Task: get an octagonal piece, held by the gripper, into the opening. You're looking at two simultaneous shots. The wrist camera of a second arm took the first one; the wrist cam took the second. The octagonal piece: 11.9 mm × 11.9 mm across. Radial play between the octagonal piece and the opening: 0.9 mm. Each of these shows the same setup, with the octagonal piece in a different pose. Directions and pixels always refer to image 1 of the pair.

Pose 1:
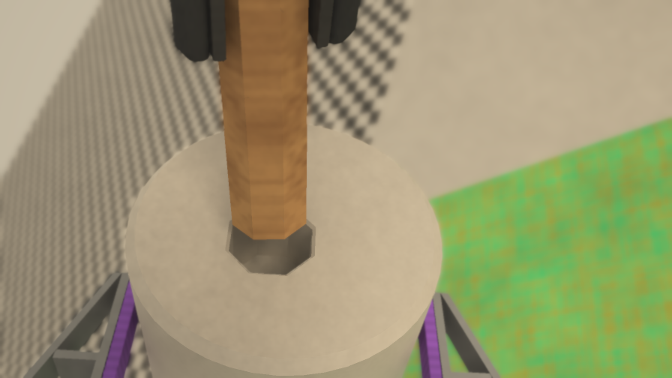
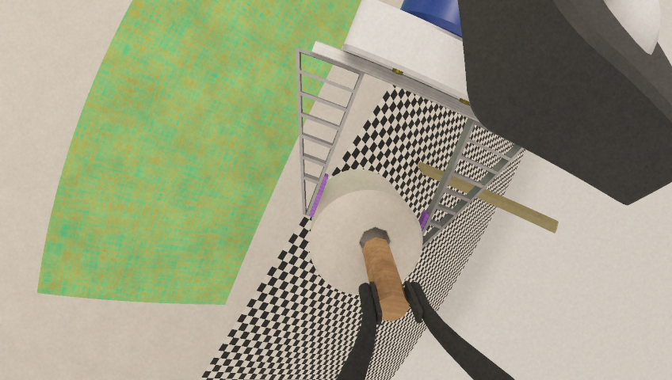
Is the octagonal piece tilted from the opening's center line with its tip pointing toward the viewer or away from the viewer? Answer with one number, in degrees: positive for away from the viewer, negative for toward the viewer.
-7
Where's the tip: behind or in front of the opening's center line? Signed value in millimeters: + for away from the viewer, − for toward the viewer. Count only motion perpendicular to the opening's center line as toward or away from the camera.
1.5
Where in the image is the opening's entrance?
(271, 238)

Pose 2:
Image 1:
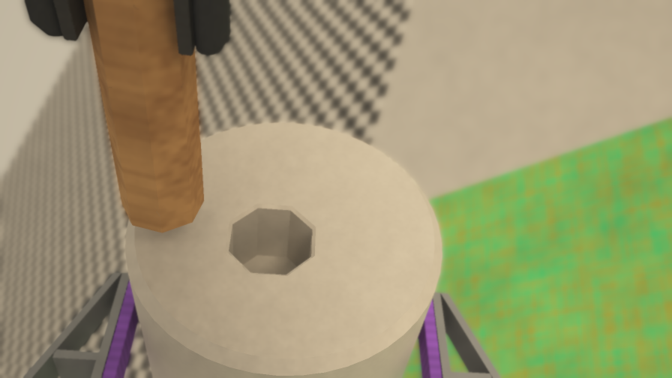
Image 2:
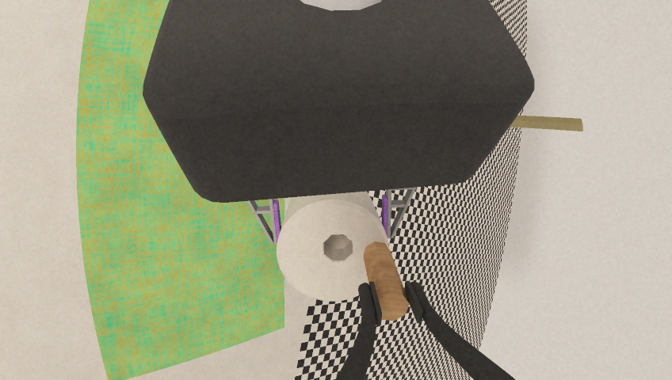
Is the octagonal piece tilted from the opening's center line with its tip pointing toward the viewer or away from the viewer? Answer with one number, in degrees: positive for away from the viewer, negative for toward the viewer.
-3
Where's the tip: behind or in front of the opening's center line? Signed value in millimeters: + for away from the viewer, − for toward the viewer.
3.5
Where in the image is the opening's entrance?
(271, 238)

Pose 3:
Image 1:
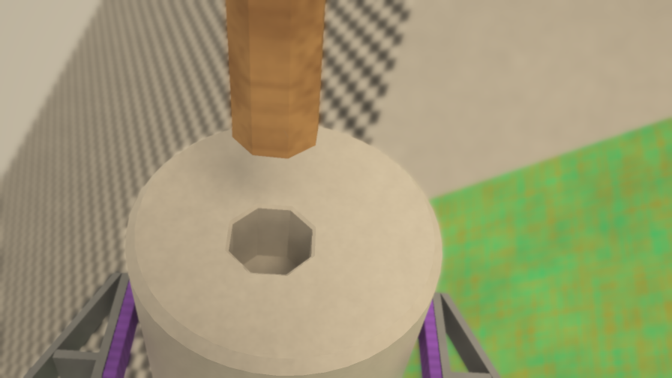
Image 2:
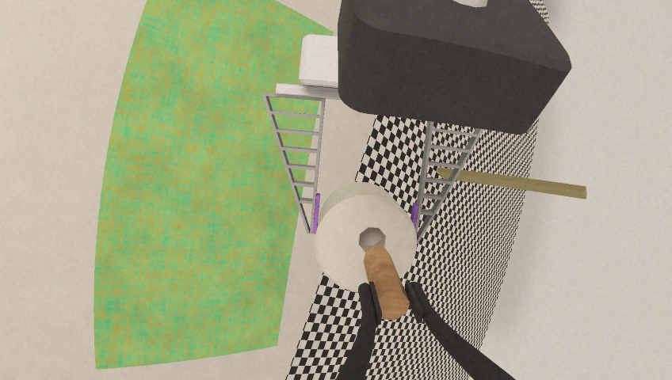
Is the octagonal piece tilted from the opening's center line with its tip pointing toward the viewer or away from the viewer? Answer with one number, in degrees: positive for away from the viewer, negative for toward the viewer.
-5
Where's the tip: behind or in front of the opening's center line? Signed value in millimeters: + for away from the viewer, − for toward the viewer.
1.9
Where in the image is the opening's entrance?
(271, 238)

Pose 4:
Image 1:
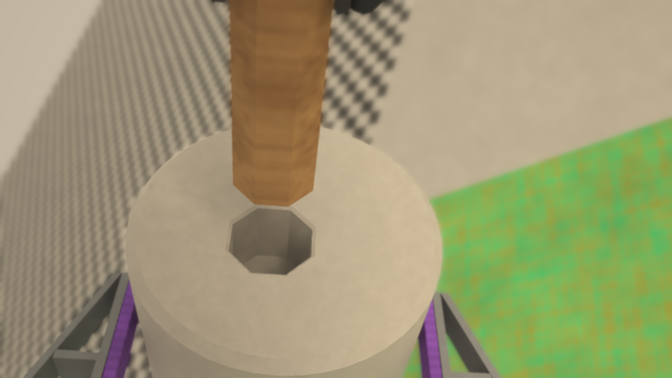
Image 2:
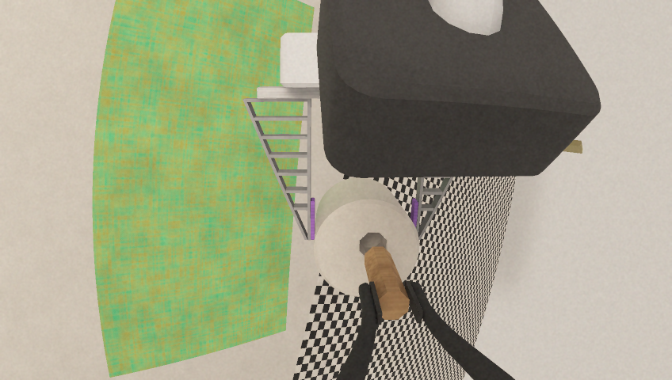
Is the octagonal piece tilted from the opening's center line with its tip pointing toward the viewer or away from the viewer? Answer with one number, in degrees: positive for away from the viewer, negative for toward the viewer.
0
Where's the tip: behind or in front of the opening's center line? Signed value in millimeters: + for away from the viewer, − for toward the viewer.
0.0
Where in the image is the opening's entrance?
(271, 238)

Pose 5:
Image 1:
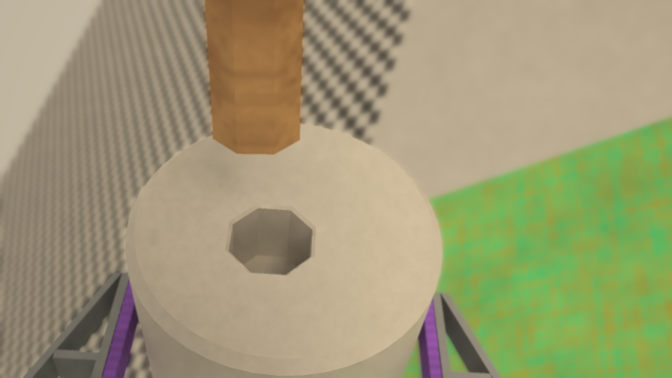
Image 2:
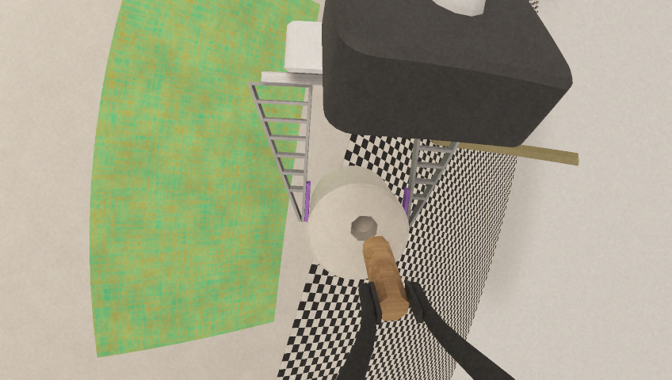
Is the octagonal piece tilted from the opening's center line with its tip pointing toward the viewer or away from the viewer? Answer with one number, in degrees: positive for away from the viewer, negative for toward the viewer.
-10
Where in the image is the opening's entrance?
(271, 238)
